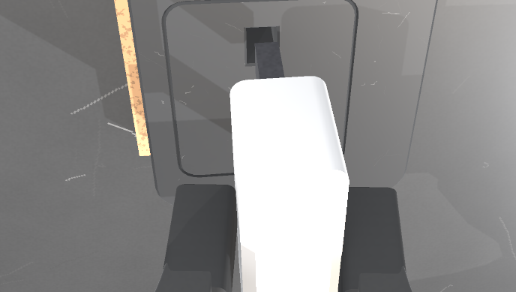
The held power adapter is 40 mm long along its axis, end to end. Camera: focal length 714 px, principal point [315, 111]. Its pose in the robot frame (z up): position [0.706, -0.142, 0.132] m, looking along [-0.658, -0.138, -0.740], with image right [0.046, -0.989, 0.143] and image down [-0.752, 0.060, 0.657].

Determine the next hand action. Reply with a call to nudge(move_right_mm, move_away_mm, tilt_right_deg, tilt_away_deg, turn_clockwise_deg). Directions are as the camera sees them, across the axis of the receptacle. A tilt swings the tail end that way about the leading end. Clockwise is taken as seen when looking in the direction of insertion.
nudge(-0.6, 0.3, 0, 0, 0)

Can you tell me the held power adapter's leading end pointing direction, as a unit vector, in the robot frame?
[0.00, 0.00, -1.00]

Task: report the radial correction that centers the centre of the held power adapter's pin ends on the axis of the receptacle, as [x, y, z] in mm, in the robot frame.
[-0.3, 0.6, 0.0]

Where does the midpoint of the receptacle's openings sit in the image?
[262, 94]

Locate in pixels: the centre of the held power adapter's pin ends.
[266, 104]

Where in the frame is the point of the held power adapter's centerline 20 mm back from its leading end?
[278, 184]

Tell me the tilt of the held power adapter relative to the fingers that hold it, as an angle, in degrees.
7.8 deg

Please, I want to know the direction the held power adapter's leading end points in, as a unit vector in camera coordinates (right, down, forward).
[-0.14, -0.66, 0.74]

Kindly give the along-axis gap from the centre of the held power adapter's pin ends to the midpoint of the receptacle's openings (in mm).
3.2 mm

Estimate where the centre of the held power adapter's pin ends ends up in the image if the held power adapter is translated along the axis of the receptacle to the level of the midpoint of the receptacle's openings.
[265, 92]
